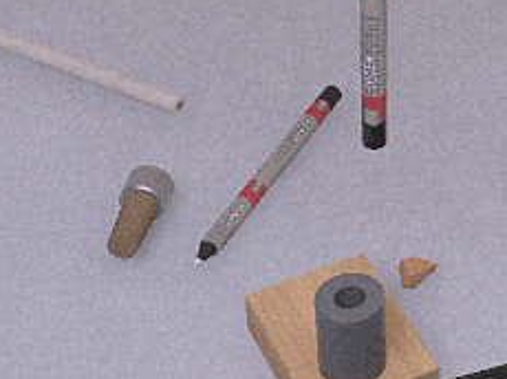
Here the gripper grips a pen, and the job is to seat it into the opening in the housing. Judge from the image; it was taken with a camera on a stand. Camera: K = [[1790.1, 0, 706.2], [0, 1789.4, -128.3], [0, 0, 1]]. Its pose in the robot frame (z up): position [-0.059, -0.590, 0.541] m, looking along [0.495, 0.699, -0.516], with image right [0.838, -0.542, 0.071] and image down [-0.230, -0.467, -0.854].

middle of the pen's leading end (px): (374, 143)
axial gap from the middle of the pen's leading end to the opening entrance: 66 mm

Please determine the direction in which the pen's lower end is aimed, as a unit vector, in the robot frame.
[-0.01, 0.01, -1.00]

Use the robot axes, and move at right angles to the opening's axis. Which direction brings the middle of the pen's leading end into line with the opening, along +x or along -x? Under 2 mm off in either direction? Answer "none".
-x

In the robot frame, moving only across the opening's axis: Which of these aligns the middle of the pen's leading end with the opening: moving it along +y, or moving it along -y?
-y

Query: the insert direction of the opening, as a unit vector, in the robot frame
[0.00, 0.00, -1.00]
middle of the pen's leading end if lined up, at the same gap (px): (343, 159)

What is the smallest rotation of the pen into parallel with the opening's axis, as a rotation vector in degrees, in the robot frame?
[-1, -1, 0]
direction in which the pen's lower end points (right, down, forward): [-0.09, 0.85, 0.52]
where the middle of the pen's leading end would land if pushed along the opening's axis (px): (379, 280)
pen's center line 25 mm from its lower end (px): (374, 88)
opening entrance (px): (349, 297)
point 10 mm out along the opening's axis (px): (349, 277)

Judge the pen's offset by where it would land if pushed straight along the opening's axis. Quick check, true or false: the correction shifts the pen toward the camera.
True

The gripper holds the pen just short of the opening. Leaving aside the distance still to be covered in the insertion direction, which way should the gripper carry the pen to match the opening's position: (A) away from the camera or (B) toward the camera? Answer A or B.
B
